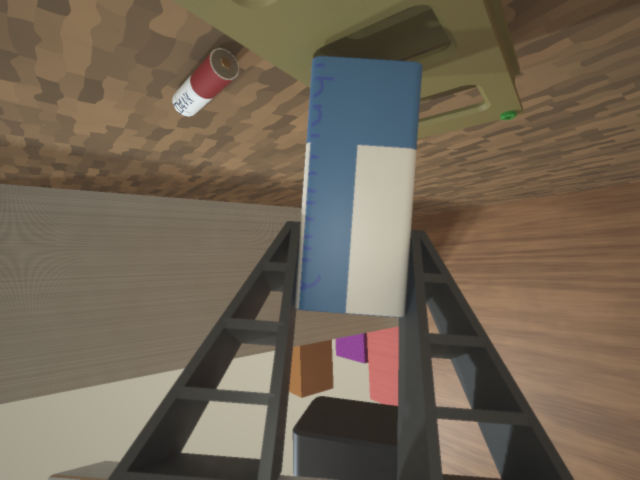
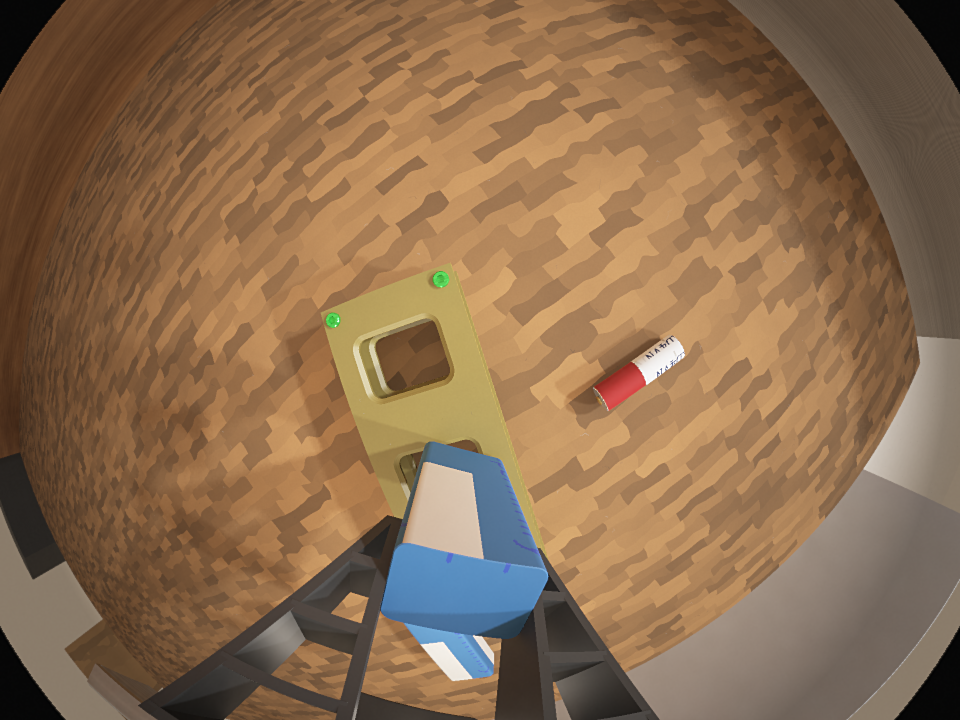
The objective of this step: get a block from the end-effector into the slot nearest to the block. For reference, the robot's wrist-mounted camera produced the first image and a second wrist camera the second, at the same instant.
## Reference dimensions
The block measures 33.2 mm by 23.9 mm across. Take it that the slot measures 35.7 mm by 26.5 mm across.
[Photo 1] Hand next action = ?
Swing the block's tail end 6.7 degrees right and 3.2 degrees towards the camera, pivoting on its tip. Turn it 34.0 degrees counterclockwise, as seen from its tail end. Shift the block 6.8 mm right and 3.6 mm towards the camera. Then slide it straight in.
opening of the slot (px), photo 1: (384, 54)
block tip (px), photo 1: (364, 76)
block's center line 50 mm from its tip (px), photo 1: (353, 230)
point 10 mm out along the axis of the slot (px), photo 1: (386, 84)
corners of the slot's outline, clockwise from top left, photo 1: (313, 55), (426, 5), (454, 52), (355, 87)
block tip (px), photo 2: (458, 476)
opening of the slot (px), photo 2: (443, 476)
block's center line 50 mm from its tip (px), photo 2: (460, 540)
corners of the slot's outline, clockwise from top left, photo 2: (395, 459), (472, 438), (491, 492), (416, 510)
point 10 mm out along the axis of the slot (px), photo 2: (439, 486)
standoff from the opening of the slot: 4.6 mm
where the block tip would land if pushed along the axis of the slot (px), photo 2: (459, 471)
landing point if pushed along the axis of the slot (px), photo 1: (363, 63)

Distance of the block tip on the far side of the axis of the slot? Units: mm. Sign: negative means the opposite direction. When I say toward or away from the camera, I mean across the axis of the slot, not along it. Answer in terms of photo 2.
-4.8

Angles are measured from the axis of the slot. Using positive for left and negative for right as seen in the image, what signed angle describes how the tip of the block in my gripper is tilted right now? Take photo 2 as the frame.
6.0°

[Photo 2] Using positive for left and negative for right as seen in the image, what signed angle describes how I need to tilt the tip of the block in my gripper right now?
-6.0°

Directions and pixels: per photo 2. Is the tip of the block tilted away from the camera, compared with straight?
Yes

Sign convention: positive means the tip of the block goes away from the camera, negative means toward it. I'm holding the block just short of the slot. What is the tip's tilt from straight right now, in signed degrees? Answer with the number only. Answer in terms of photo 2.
4.4
